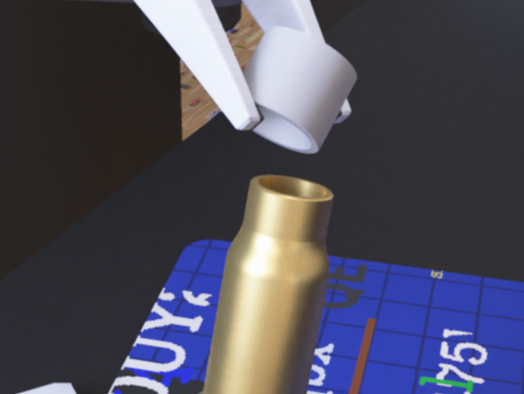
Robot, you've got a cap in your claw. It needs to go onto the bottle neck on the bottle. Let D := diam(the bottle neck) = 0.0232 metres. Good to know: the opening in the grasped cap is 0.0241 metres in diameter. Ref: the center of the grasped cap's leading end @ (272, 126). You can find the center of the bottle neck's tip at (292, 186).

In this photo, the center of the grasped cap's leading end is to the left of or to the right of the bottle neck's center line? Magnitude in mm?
left, 8.3 mm
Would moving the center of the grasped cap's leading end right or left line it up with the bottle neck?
right
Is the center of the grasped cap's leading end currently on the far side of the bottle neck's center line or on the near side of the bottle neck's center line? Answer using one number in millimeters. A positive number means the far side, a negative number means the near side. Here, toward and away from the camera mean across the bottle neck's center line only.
5.4
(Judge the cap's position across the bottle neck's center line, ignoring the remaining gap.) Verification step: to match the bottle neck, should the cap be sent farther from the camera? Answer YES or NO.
NO
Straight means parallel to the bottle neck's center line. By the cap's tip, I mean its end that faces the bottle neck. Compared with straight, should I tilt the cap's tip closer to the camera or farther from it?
Farther from the camera.
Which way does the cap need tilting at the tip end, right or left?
Right
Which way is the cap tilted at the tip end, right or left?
Left
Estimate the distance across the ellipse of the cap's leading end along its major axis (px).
104 px
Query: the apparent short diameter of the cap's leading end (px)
28 px
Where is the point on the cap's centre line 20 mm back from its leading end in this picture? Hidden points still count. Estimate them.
(305, 66)
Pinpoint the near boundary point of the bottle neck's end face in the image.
(290, 196)
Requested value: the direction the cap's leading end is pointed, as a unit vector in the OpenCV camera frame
[-0.46, 0.85, -0.27]
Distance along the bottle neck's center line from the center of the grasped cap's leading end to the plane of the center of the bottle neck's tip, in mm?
14.5 mm
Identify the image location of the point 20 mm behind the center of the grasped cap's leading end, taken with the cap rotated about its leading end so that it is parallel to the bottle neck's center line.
(284, 55)
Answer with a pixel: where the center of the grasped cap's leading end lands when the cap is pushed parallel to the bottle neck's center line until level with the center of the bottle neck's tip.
(263, 176)
